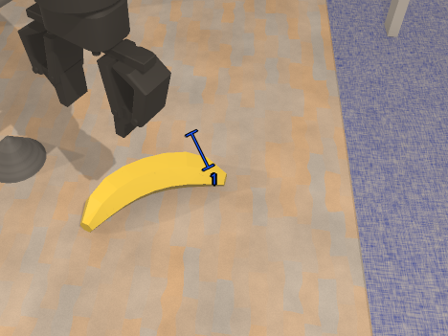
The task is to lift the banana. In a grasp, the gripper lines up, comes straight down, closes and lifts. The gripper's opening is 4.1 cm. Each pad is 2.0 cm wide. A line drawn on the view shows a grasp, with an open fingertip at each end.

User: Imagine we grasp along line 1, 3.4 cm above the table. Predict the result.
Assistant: The fingers miss it, and close on air.
